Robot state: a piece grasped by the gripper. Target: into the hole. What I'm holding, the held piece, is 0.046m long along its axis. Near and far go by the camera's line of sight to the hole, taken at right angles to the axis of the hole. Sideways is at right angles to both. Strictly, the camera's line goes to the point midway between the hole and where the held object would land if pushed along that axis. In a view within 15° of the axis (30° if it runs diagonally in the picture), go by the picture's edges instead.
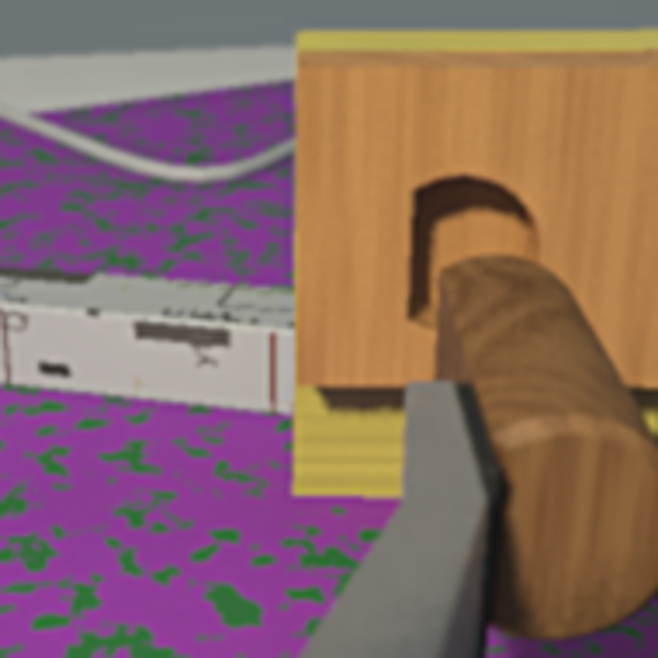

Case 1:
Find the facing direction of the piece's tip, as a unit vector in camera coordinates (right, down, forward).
[0.03, -0.42, 0.91]
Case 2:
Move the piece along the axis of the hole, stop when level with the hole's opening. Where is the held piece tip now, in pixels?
(457, 258)
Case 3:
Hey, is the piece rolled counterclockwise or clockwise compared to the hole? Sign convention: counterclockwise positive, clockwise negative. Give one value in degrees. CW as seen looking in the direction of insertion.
0.0
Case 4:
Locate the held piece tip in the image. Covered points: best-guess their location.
(488, 342)
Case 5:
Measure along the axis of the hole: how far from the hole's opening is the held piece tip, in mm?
32.0 mm
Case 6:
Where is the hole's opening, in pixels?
(458, 258)
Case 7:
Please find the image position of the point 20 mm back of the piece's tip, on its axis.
(514, 412)
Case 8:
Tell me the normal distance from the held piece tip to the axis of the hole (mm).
0.2
